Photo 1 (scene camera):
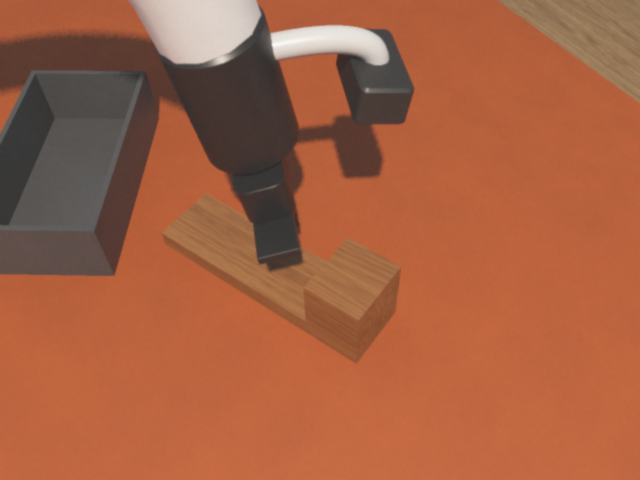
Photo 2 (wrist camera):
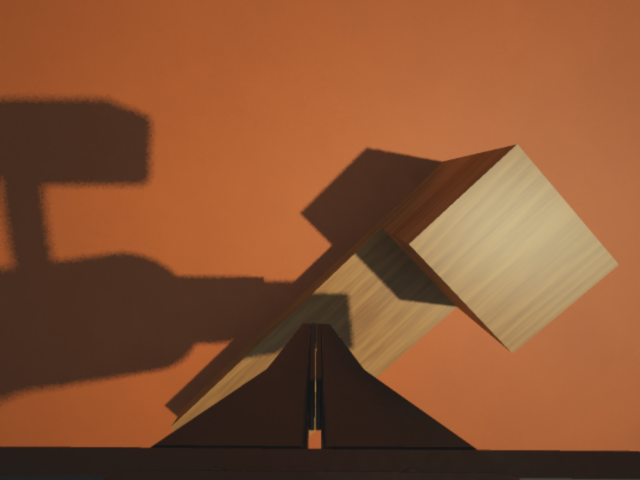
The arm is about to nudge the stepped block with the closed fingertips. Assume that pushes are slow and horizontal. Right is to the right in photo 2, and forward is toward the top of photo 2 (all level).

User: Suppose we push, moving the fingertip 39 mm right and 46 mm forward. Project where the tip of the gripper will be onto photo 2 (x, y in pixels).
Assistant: [440, 207]

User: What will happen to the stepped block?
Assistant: It slides, and turns clockwise by about 10° (seen from above).

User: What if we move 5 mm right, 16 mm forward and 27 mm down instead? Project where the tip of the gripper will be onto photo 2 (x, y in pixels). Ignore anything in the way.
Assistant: [327, 277]

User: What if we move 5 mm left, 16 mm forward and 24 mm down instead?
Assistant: [304, 280]
